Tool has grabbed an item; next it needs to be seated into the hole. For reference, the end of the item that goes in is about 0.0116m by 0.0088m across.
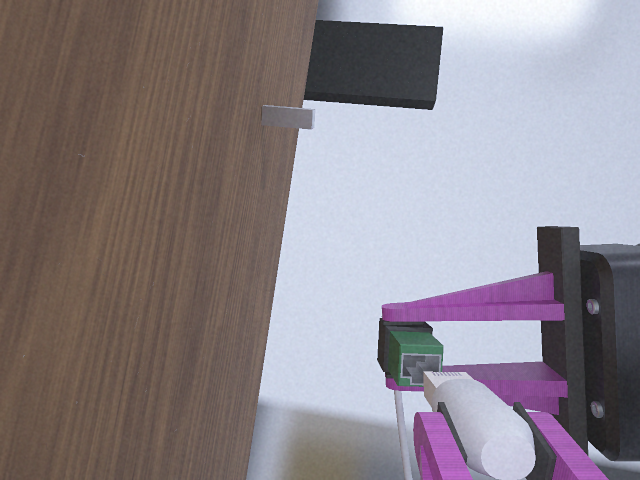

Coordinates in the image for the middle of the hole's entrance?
(420, 366)

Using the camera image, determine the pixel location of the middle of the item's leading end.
(444, 383)

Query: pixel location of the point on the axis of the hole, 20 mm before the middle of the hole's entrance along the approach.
(440, 391)

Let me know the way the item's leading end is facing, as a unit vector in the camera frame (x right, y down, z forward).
[0.02, 0.04, 1.00]

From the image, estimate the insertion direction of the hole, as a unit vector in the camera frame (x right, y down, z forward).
[-0.04, -0.04, 1.00]

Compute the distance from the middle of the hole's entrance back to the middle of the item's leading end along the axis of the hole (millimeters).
23.3 mm

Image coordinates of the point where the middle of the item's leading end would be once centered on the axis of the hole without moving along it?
(444, 396)

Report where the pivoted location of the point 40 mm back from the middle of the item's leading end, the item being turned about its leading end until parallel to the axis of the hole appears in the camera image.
(518, 470)

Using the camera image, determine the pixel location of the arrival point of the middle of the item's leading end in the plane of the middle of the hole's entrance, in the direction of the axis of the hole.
(420, 355)

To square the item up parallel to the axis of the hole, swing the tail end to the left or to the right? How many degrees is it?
right, 4 degrees

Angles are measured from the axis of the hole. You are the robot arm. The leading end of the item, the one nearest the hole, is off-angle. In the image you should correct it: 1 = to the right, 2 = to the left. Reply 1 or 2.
2

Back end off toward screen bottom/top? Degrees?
Toward screen top, 4°

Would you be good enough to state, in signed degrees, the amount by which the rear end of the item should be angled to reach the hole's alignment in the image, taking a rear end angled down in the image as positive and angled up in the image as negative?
+4°

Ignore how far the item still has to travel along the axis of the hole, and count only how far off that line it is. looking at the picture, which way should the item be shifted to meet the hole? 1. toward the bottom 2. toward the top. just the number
1
